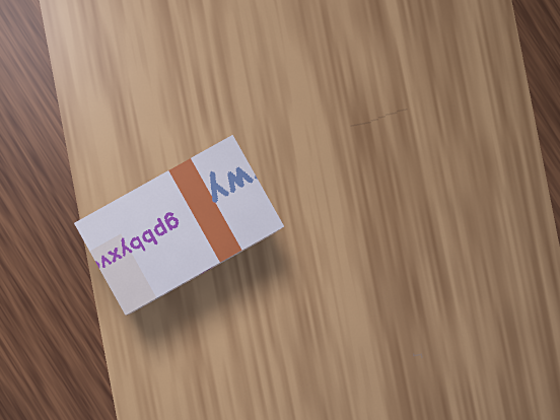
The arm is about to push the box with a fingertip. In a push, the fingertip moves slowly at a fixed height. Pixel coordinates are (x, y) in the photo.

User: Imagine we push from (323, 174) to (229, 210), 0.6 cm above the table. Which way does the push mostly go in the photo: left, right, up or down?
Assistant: left

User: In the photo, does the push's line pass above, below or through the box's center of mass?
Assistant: Through it

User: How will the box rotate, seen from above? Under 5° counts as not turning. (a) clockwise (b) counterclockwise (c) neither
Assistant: c
